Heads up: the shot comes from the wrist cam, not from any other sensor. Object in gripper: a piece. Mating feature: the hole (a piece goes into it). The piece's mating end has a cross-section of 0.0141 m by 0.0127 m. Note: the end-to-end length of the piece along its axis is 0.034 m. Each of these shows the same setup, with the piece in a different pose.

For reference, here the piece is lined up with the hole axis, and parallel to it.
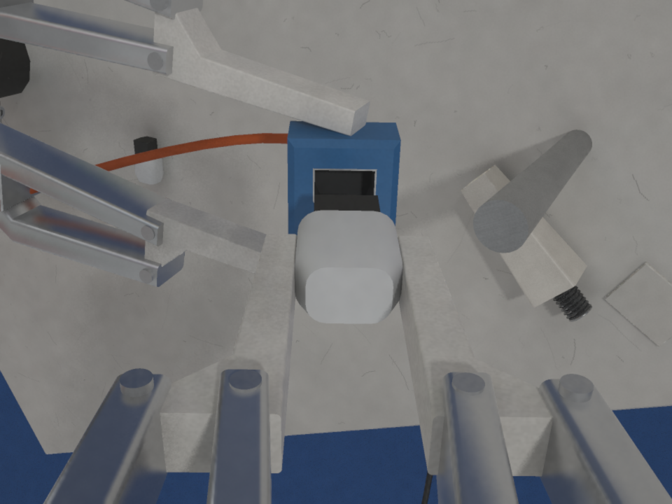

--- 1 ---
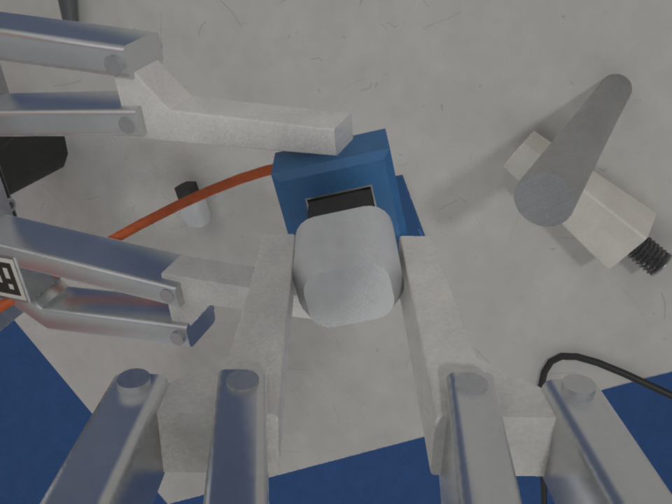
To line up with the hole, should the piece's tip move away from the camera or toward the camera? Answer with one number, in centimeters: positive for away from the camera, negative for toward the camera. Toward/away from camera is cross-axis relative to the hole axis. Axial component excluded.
0.0

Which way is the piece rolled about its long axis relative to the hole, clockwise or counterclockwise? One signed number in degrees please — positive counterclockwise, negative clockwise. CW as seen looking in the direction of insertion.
0

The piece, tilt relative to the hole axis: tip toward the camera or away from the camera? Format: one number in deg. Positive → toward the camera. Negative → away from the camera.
0
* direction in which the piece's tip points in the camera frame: [0.00, -0.45, 0.89]

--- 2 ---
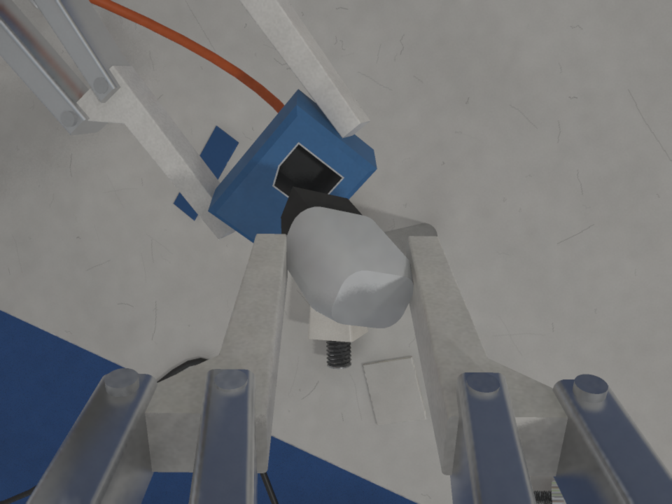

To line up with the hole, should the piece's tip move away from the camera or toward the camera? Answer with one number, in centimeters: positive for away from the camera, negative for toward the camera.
0.3

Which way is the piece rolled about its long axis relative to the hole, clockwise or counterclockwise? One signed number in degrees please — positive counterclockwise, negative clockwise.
18

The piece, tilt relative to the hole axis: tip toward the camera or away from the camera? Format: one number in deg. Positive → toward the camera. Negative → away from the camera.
3
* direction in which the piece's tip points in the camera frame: [-0.37, -0.49, 0.78]

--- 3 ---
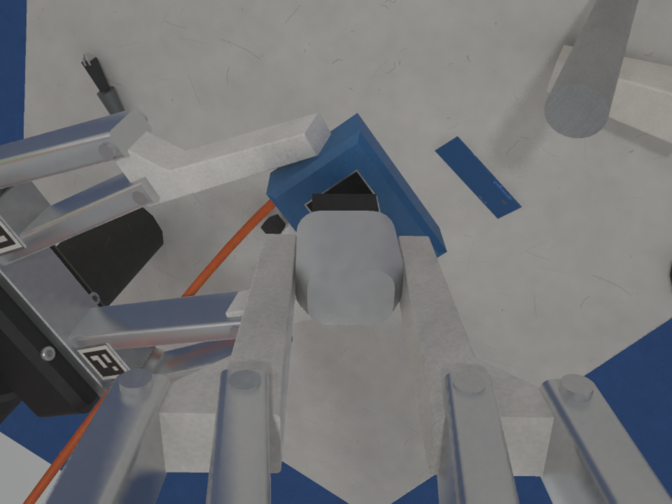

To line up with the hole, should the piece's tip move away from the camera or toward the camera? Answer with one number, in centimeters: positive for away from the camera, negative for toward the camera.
0.2

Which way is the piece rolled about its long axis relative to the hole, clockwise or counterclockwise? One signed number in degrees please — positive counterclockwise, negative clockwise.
-37

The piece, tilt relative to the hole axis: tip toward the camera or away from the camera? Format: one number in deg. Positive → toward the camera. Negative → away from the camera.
1
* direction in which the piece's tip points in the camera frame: [-0.03, -0.47, 0.88]

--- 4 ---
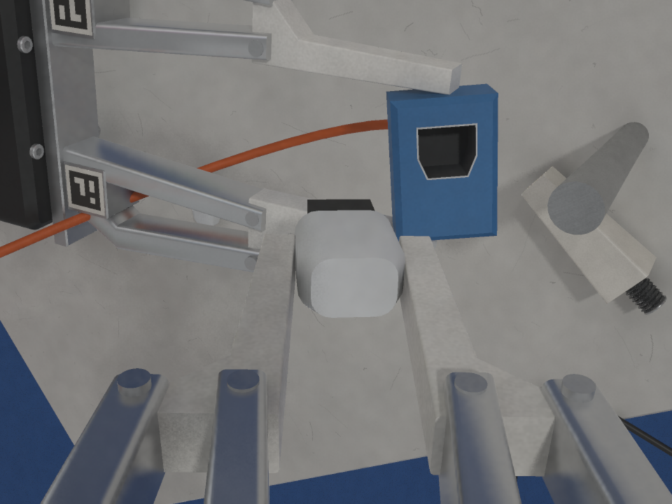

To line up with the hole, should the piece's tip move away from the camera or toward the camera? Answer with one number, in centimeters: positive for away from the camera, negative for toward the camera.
-0.2

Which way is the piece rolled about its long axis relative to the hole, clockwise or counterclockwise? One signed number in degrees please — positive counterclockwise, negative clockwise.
-5
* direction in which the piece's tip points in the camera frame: [-0.08, -0.37, 0.93]

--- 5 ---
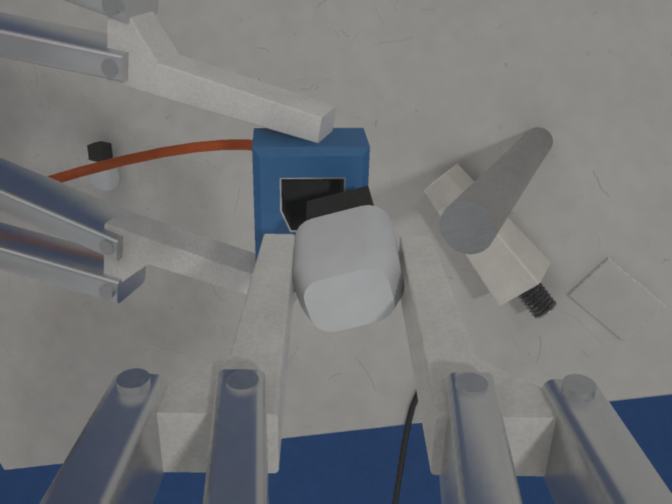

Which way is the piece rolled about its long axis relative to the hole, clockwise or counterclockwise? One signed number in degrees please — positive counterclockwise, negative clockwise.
17

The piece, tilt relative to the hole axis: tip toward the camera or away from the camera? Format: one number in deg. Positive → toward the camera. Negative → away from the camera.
3
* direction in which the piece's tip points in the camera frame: [-0.01, -0.50, 0.87]

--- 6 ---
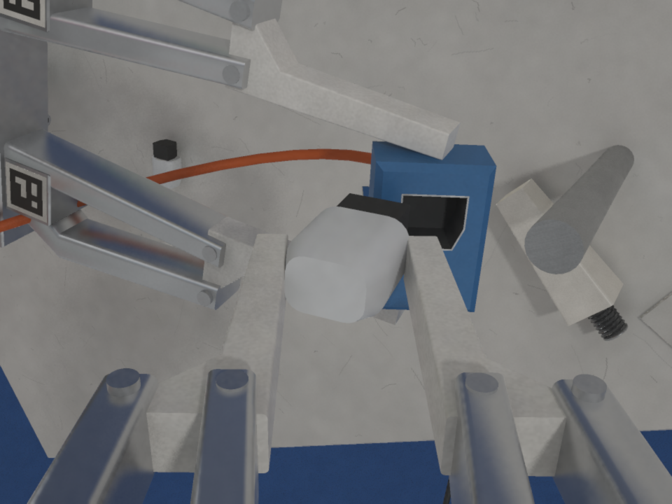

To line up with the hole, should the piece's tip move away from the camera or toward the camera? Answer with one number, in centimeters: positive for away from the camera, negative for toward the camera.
0.4

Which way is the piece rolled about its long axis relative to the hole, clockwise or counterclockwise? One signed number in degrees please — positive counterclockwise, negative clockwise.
-1

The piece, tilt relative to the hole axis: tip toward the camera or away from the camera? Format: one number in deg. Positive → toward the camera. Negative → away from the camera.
-7
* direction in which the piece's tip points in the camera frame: [0.35, -0.39, 0.85]

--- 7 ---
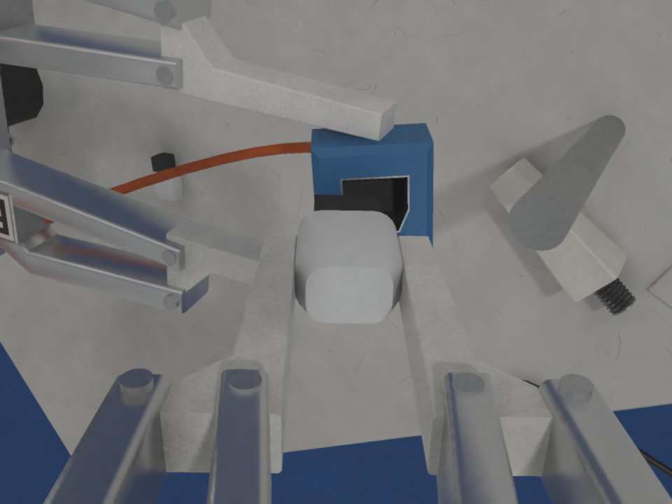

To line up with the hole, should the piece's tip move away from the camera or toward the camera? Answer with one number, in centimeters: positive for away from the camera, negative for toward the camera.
-0.2

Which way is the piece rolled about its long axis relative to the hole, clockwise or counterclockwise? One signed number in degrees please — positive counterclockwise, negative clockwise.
-4

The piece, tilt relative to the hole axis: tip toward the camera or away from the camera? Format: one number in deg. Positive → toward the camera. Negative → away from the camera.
0
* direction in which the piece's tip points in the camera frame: [0.00, -0.44, 0.90]
